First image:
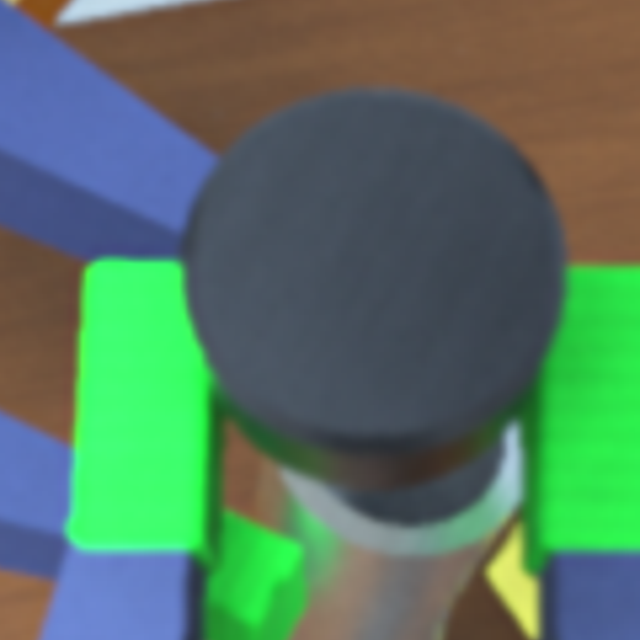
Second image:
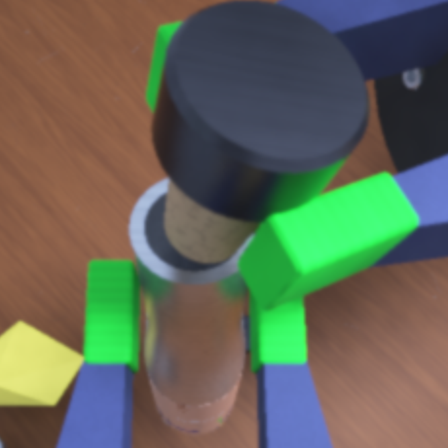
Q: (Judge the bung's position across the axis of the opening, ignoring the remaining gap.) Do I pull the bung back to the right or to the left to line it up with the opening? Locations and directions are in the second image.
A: left

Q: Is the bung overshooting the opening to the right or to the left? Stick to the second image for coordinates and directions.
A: right

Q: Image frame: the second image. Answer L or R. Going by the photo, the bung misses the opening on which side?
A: R

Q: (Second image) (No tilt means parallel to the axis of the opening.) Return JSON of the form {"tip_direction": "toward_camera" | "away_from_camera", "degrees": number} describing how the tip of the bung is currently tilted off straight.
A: {"tip_direction": "away_from_camera", "degrees": 2}

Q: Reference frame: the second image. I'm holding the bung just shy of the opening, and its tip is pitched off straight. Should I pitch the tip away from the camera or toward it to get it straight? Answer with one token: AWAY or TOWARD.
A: TOWARD

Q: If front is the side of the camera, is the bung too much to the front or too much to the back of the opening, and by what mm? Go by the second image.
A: Too much to the front, 3.1 mm.

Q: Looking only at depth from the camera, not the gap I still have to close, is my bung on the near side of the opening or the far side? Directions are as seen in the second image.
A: It's on the near side.

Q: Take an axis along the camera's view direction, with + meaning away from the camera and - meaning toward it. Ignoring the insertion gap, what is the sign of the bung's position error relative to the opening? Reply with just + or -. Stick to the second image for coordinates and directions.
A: -

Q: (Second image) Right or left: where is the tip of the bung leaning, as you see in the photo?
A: left

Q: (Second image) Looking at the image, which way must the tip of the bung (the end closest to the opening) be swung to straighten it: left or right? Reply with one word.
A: right
